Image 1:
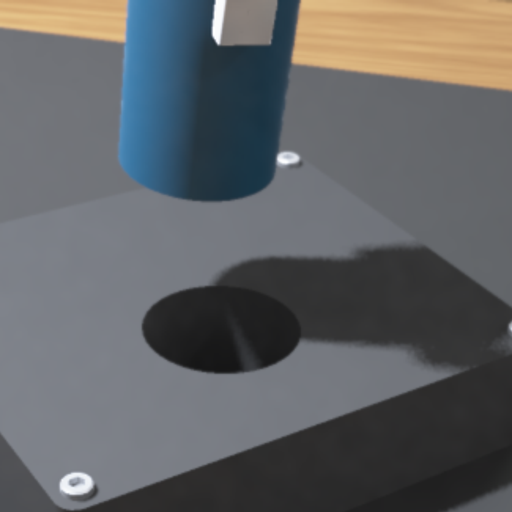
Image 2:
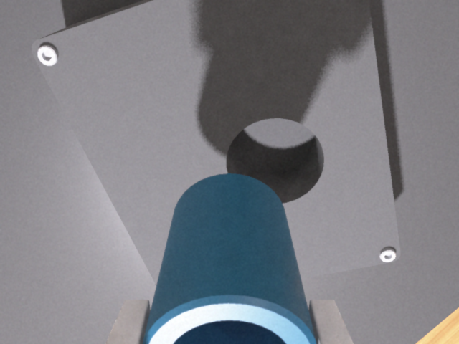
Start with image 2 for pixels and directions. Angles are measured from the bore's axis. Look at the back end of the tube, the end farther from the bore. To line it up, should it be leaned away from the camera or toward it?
Away
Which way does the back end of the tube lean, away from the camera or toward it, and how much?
Toward the camera, 3 degrees.
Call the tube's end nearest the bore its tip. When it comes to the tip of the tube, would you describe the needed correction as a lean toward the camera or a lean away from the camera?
Toward
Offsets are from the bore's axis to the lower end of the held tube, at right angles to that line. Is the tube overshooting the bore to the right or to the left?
left
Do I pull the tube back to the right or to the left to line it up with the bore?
right
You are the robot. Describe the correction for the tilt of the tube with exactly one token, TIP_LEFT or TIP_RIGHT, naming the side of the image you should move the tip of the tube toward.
TIP_RIGHT
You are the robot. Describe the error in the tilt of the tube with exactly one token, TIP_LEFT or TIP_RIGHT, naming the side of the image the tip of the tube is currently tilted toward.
TIP_LEFT
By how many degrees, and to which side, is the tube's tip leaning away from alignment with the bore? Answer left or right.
3 degrees, left
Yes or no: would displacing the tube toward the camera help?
Yes
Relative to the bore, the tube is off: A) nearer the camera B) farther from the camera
B
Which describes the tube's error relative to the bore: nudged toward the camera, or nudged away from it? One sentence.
It's nudged away from the camera.
